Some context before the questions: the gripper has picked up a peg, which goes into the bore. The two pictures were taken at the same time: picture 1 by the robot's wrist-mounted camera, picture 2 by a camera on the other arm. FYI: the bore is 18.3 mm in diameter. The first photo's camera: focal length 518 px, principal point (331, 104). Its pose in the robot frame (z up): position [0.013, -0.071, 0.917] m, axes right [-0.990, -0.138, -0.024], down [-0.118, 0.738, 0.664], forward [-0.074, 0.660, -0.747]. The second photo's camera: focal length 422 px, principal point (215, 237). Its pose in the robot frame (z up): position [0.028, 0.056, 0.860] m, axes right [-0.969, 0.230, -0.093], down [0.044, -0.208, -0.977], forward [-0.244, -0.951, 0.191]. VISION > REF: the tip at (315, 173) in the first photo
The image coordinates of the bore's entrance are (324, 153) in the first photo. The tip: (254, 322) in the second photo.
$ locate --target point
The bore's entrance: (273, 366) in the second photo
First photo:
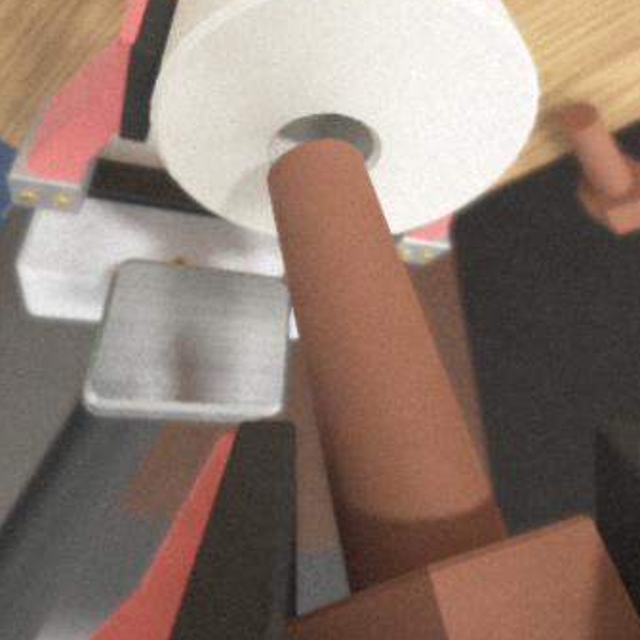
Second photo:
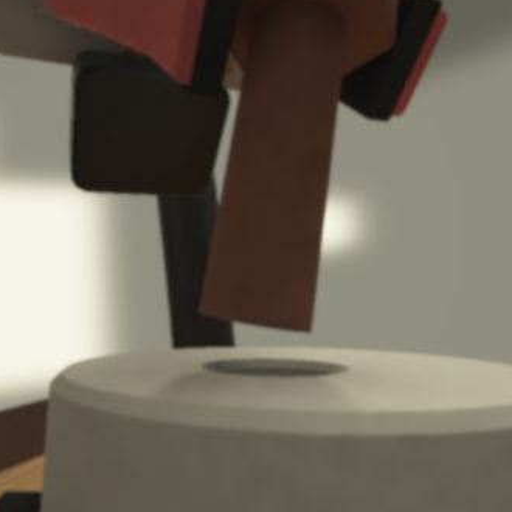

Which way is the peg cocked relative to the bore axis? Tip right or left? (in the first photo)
Left
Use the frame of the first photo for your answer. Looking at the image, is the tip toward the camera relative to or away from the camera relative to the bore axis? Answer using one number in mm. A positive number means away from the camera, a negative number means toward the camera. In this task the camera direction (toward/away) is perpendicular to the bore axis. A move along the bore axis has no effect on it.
-2.3
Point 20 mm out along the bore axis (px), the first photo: (331, 254)
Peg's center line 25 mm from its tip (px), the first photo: (357, 315)
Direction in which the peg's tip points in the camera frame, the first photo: [-0.24, -0.68, 0.70]
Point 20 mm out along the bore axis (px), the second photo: (270, 228)
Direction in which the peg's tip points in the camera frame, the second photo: [-0.17, 0.95, -0.24]
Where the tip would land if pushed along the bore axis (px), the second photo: (255, 364)
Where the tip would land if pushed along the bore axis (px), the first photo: (314, 146)
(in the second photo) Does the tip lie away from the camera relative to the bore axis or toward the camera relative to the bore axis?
Away
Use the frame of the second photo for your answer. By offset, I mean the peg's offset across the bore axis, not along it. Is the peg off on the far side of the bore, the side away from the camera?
Yes
